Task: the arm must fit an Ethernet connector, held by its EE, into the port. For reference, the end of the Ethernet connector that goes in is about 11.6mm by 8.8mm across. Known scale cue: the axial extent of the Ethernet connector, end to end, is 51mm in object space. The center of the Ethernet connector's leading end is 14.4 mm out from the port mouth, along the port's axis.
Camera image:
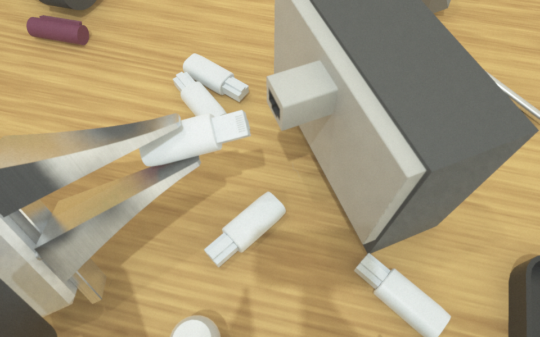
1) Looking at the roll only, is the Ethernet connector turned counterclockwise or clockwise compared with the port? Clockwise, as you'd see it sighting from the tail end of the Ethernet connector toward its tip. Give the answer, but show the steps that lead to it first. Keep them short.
Across its tip, its midline runs from [243, 111] to [249, 135]
Matched to the port, that would run from [245, 113] to [248, 133]
So it's rolled about 25° clockwise
Final answer: Clockwise
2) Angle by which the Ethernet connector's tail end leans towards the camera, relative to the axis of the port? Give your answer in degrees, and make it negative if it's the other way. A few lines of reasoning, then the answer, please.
If it were straight, the Ethernet connector would be seen about 81° from end-on
It's seen about 100° from end-on
Its tail end leans 100 - 81 = 19° farther from the camera, so its tip points closer to the camera
Final answer: -19
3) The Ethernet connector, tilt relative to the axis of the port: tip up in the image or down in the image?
Down
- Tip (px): [246, 123]
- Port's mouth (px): [274, 104]
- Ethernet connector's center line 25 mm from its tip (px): [195, 136]
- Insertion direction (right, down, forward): [0.93, -0.33, 0.18]
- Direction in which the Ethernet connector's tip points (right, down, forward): [0.96, -0.23, -0.14]
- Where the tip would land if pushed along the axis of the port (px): [275, 113]
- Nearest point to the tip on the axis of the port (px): [244, 113]
